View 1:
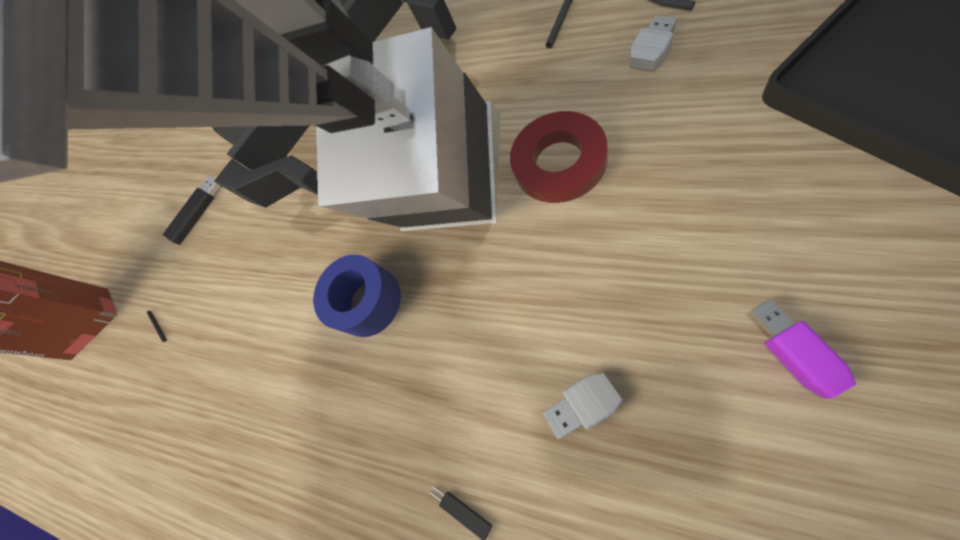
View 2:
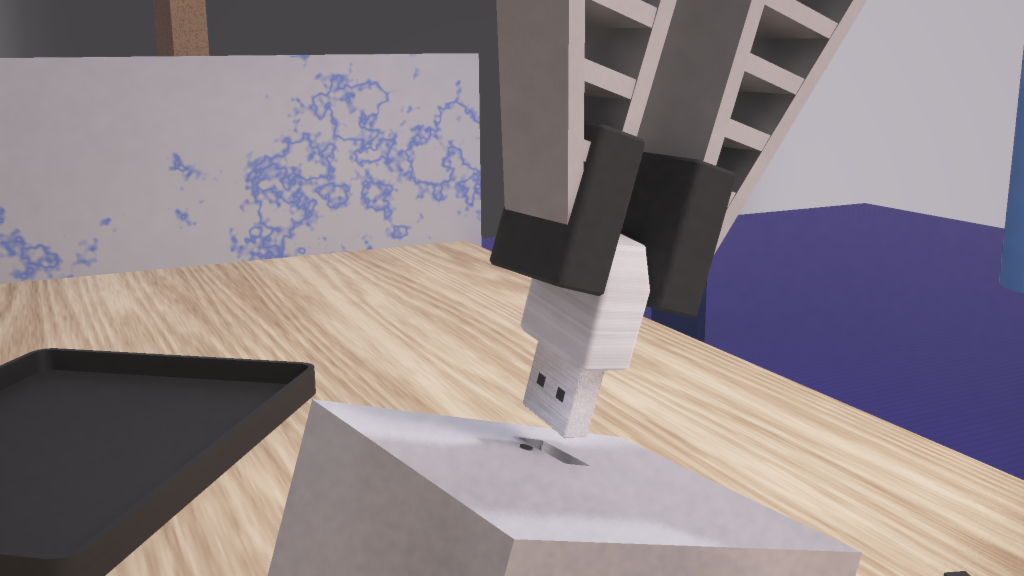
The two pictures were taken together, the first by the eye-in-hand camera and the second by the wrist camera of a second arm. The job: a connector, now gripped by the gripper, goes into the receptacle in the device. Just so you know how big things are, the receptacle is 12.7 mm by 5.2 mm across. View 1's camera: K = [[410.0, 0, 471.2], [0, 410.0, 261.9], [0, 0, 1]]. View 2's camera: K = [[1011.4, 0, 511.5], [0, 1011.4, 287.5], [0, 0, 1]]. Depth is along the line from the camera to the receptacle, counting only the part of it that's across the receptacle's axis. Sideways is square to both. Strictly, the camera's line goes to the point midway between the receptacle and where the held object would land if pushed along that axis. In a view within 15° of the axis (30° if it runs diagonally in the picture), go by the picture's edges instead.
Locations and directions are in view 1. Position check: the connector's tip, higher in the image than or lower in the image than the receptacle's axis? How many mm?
Higher, 1 mm

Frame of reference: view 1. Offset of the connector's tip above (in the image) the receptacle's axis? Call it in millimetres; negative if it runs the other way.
1

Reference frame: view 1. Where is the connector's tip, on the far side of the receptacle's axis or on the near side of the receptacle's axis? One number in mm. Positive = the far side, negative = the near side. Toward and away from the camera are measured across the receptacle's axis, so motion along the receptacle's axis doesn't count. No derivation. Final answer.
-1

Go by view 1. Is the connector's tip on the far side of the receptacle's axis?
No

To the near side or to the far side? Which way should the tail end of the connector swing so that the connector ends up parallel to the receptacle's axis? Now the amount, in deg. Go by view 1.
Near side, 12.4°

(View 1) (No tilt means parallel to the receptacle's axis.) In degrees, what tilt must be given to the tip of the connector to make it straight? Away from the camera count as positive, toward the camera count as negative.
+12.4°
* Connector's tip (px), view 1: (396, 119)
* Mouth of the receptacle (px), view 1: (398, 124)
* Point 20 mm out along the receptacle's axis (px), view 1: (369, 103)
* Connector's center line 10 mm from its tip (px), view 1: (378, 105)
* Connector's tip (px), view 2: (553, 420)
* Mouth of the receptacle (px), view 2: (553, 451)
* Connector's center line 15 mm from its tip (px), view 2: (577, 330)
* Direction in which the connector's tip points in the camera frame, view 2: [-0.22, 0.94, 0.26]
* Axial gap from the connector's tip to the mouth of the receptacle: 4 mm
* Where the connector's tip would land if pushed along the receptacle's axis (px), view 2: (546, 447)
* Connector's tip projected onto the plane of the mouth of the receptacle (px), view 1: (402, 123)

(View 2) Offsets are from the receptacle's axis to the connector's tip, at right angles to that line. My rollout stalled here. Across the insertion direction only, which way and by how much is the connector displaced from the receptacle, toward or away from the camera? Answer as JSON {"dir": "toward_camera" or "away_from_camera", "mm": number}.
{"dir": "away_from_camera", "mm": 1}

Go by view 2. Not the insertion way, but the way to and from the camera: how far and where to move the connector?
1 mm closer to the camera
